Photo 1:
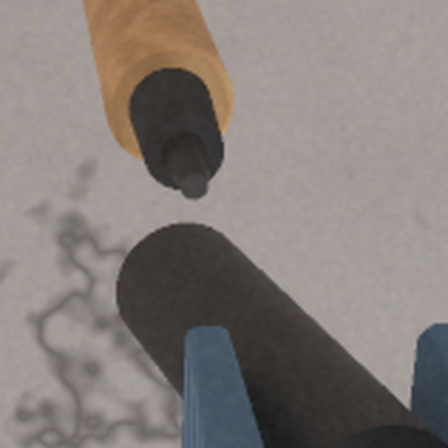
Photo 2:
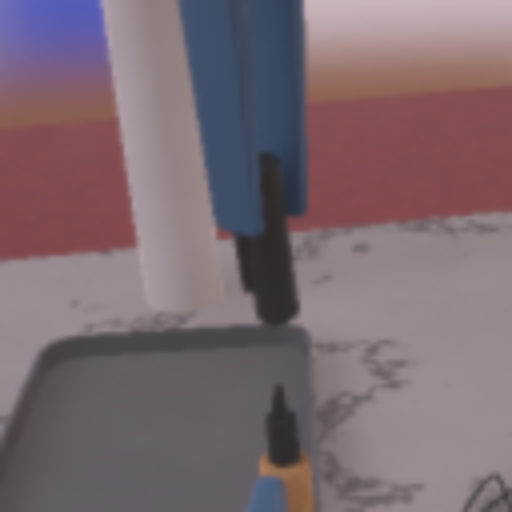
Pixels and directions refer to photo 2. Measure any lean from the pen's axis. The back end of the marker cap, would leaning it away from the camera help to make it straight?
Yes

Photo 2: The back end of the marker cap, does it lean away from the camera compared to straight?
No

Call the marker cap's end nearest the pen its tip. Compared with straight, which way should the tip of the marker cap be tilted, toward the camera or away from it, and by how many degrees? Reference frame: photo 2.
Toward the camera, 12°

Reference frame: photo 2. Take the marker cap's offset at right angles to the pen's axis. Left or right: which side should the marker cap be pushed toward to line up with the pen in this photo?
left

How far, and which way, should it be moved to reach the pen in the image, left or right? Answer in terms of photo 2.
1.7 mm left

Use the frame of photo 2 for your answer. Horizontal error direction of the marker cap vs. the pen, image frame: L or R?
R

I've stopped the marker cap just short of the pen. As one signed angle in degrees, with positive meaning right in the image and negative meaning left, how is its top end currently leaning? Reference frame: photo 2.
-3°

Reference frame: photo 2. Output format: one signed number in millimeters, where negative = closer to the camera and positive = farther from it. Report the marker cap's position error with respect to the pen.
3.4

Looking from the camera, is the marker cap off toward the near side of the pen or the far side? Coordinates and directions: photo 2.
Far side

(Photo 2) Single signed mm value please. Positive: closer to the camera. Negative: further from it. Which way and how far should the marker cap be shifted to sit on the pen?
3.4
